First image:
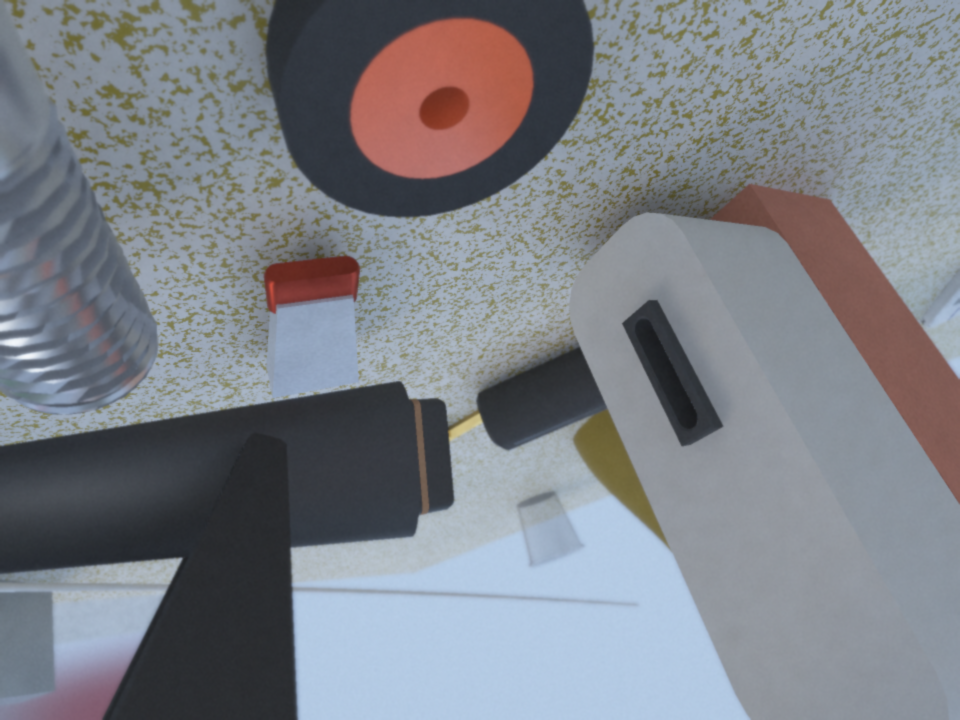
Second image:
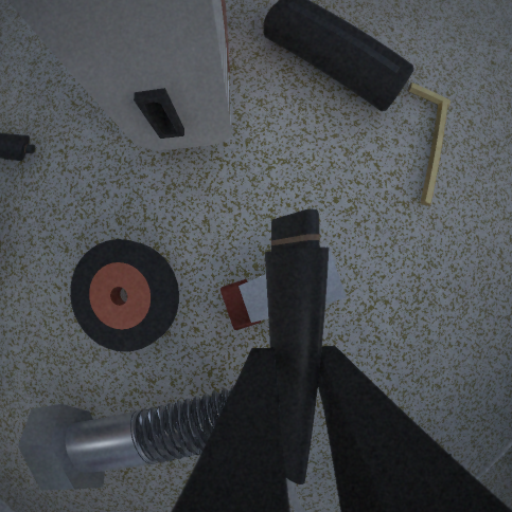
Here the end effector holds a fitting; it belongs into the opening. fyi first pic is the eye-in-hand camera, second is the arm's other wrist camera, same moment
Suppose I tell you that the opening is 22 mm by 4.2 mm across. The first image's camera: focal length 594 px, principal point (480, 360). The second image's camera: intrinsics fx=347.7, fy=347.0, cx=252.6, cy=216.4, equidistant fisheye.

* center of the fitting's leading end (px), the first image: (445, 452)
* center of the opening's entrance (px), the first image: (663, 371)
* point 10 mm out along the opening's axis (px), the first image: (624, 375)
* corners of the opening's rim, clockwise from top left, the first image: (630, 327), (645, 314), (699, 421), (682, 431)
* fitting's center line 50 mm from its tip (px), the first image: (154, 489)
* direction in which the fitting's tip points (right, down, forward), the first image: [0.79, -0.01, 0.61]
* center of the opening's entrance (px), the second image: (161, 121)
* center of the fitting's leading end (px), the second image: (292, 215)
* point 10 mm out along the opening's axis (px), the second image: (161, 155)
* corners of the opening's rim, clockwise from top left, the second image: (143, 104), (159, 102), (177, 134), (163, 136)
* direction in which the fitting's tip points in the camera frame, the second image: [0.00, -0.99, 0.15]
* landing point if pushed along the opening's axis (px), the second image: (282, 114)
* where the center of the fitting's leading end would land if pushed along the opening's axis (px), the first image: (556, 435)

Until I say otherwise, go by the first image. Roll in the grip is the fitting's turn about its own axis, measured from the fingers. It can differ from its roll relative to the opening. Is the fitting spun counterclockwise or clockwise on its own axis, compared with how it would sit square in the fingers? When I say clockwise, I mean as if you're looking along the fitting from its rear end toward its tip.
clockwise

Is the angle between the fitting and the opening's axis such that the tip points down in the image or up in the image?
down

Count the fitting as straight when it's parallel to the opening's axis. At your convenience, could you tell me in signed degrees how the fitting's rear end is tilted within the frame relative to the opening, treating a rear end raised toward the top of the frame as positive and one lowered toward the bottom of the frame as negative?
+1.6°

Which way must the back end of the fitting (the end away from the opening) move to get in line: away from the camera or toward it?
Away from the camera

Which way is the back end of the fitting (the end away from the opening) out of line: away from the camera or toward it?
Toward it

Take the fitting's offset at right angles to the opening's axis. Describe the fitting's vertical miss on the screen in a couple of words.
Too far down

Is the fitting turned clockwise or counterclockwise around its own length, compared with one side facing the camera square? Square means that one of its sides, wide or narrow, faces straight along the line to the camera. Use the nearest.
clockwise

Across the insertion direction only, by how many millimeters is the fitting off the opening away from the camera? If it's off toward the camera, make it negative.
+31.5 mm

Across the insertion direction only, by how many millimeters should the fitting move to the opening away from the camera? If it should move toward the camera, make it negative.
-31.5 mm

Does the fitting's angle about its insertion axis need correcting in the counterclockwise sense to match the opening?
Yes.

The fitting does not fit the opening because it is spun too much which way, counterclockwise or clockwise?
clockwise

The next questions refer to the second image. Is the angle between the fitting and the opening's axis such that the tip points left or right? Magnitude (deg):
right, 4.5°

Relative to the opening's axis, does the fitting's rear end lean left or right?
left
